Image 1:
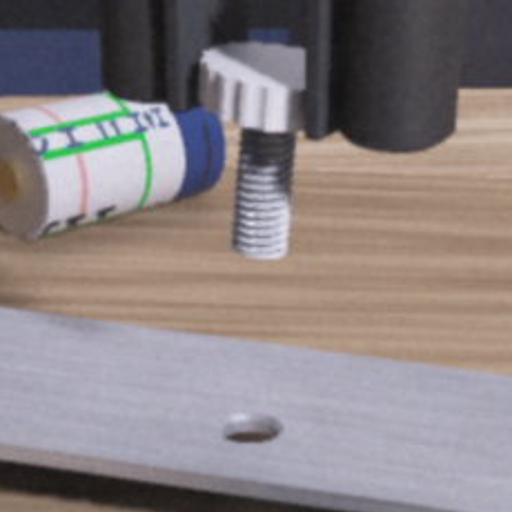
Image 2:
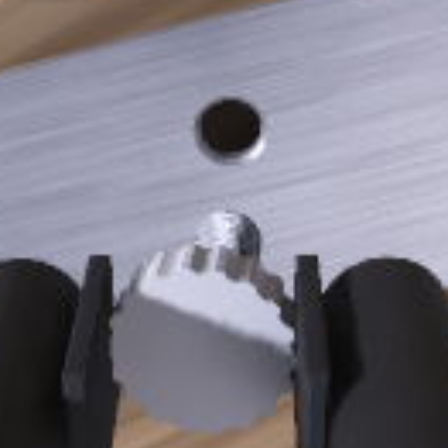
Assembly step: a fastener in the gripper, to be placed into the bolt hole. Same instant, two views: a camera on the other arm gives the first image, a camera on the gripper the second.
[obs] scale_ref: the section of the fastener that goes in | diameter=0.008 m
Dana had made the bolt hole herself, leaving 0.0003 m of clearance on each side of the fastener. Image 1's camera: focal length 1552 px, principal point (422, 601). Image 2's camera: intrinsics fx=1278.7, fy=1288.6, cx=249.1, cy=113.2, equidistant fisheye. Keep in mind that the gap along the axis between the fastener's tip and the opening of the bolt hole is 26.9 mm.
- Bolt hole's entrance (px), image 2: (231, 131)
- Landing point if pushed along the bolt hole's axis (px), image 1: (259, 421)
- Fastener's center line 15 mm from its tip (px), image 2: (213, 302)
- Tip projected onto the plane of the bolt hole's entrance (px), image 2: (231, 149)
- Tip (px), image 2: (229, 239)
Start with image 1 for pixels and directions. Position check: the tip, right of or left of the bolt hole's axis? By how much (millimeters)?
1.4 mm right
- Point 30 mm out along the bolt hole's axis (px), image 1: (248, 232)
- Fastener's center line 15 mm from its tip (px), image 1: (267, 144)
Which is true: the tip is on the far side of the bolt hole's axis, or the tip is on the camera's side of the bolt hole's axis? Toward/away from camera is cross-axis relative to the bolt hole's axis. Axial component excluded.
Far side
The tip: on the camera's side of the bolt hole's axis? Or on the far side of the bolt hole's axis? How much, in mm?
2.3 mm to the far side
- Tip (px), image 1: (258, 248)
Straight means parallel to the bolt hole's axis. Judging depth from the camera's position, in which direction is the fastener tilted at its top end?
Toward the camera's position
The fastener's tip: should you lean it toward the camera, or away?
toward
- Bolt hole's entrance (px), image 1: (249, 428)
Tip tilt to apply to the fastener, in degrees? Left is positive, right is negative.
-5°
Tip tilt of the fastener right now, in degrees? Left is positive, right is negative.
+5°
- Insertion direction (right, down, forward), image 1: [-0.05, 0.84, 0.53]
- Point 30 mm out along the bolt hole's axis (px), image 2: (229, 231)
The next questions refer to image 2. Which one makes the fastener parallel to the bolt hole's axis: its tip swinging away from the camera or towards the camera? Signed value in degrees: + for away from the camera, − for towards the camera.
0
